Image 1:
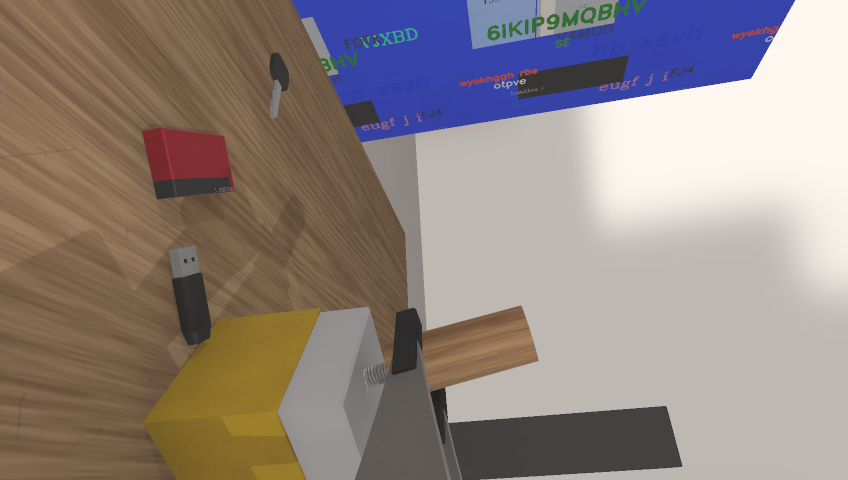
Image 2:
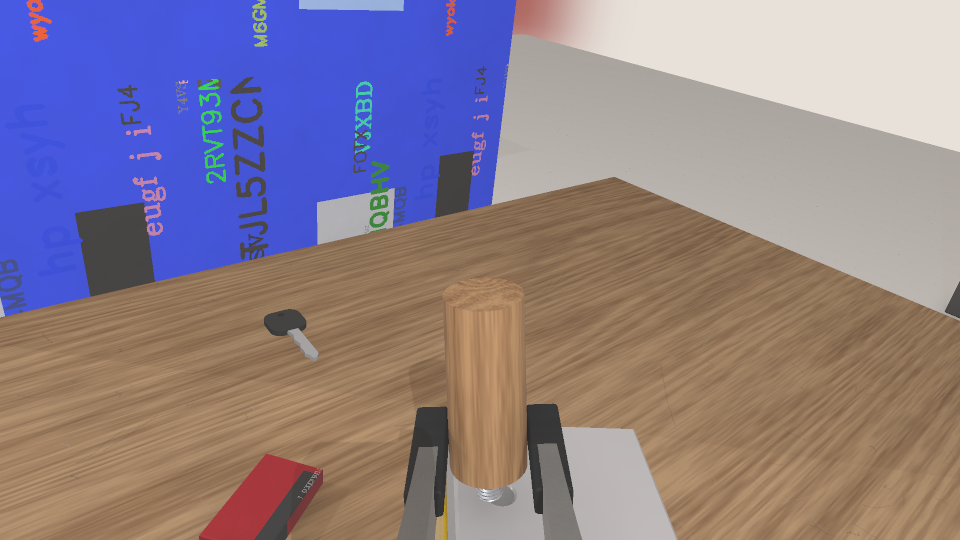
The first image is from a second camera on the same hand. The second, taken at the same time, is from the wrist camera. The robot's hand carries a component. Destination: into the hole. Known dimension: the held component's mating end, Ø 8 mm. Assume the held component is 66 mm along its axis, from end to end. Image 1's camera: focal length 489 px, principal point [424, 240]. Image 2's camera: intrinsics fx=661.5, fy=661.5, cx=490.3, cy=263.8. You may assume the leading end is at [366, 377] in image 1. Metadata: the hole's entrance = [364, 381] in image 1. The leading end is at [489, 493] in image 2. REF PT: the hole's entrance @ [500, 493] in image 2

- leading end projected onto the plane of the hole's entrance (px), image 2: [489, 498]
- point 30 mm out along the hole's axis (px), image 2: [513, 417]
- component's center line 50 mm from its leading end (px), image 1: [488, 344]
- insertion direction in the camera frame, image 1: [-0.98, 0.13, 0.14]
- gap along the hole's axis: 1.9 mm
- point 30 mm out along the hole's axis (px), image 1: [438, 374]
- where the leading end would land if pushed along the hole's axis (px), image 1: [361, 378]
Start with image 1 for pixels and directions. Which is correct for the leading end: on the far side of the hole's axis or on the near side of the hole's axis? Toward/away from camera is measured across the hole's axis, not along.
near side
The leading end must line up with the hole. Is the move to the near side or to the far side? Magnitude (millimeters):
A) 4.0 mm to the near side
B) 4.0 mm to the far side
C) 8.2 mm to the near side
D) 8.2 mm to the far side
B
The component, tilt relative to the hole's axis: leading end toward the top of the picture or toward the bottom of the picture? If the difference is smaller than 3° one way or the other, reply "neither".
down
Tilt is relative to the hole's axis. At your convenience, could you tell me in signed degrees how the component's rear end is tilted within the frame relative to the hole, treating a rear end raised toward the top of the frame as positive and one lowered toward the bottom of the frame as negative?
+9°
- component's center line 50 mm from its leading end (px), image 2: [485, 348]
